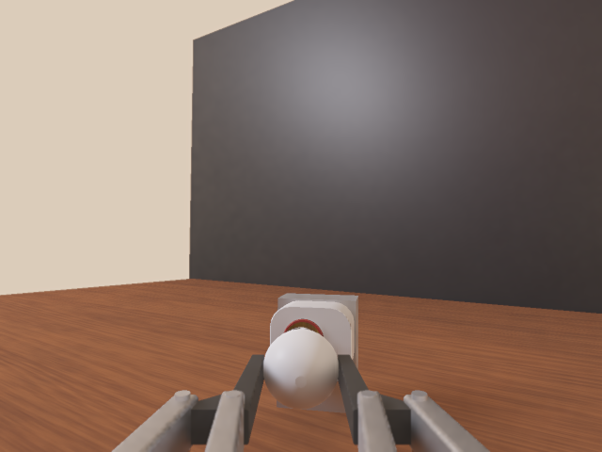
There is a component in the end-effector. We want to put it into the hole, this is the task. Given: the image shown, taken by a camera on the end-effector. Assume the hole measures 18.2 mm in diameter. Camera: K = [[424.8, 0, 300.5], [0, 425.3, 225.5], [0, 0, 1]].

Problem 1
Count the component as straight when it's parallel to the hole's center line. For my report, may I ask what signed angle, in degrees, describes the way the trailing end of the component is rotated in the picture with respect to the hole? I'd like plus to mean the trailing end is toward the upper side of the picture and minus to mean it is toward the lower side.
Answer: -2°
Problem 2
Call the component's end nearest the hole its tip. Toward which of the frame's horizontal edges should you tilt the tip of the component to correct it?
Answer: Toward the bottom edge
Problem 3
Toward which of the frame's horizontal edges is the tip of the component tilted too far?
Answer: Toward the top edge
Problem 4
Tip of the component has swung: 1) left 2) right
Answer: 1
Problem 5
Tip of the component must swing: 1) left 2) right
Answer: 2
